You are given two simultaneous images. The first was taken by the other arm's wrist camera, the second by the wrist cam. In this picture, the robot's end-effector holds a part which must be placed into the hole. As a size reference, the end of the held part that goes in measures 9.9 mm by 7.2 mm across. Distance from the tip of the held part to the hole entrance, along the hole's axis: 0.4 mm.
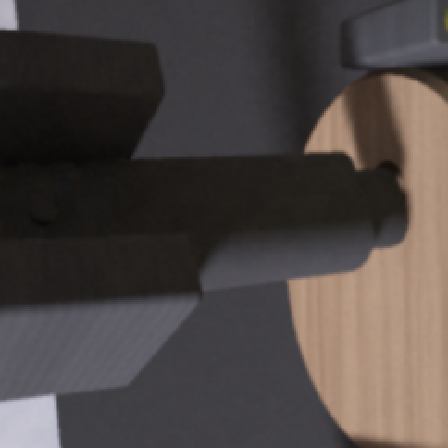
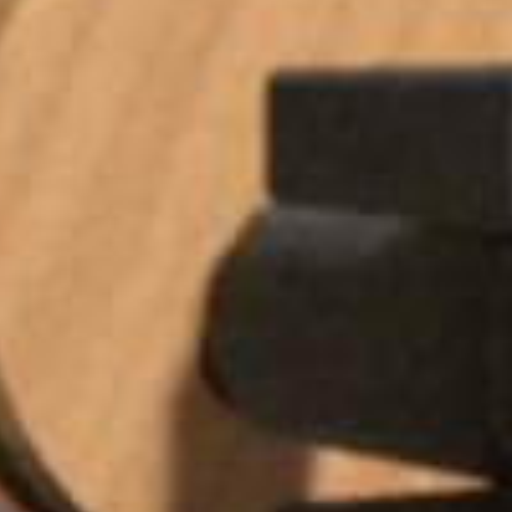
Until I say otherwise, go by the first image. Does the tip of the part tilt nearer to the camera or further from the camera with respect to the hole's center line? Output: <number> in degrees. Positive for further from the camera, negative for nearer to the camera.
-3
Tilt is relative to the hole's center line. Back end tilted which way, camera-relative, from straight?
Away from the camera.
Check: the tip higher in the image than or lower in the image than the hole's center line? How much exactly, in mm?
Lower, 0.6 mm
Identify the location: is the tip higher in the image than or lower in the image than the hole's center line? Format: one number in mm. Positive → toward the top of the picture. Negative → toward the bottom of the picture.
-0.6
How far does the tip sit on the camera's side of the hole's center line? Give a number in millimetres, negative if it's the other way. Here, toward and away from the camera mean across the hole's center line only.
1.3
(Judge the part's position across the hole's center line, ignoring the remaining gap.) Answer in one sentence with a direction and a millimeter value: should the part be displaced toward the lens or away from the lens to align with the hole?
It should be displaced 1.3 mm away from the lens.
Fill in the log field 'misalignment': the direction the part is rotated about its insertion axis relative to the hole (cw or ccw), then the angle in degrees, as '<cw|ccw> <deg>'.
ccw 25
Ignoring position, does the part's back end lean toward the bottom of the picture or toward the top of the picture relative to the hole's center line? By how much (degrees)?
Down, 3°
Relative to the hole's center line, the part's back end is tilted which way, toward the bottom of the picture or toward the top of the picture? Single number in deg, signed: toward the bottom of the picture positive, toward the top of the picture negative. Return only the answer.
3
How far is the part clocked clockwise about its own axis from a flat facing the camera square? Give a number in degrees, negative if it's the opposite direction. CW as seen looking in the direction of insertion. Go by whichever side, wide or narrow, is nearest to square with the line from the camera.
-23
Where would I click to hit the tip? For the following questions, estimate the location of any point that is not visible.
[390, 207]
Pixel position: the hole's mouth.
[386, 202]
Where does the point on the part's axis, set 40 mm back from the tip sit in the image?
[47, 235]
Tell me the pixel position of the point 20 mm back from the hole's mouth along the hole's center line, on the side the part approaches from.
[239, 205]
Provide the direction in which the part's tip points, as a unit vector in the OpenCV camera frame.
[0.85, -0.05, 0.52]
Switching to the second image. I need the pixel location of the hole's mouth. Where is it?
[267, 330]
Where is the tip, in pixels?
[256, 314]
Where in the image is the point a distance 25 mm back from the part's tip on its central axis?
[464, 336]
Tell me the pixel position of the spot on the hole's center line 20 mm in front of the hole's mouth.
[407, 360]
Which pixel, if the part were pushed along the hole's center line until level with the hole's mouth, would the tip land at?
[253, 313]
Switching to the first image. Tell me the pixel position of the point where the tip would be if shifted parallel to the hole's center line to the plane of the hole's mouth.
[392, 207]
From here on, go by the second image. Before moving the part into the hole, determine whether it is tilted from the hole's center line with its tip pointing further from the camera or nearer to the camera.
Nearer
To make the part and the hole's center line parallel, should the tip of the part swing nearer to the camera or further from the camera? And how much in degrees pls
Further, 3°
